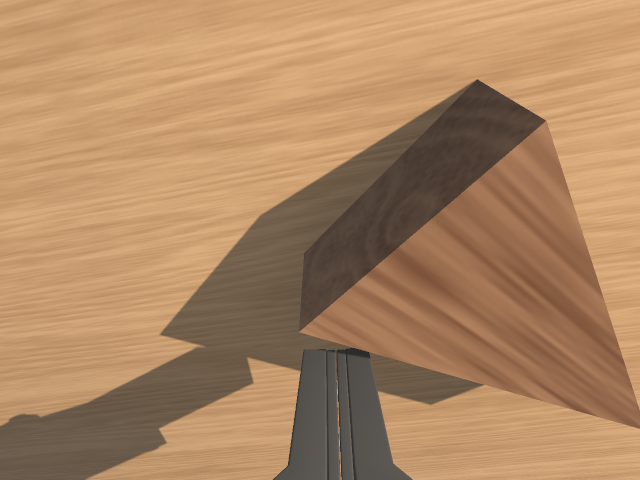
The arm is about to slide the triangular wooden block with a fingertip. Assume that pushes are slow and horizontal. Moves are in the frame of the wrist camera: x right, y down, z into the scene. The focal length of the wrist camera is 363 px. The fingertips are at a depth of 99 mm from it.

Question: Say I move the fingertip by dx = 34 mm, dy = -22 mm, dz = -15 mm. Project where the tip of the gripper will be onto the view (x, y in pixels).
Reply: [488, 304]

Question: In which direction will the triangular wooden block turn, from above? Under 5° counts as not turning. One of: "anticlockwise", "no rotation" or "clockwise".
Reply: clockwise
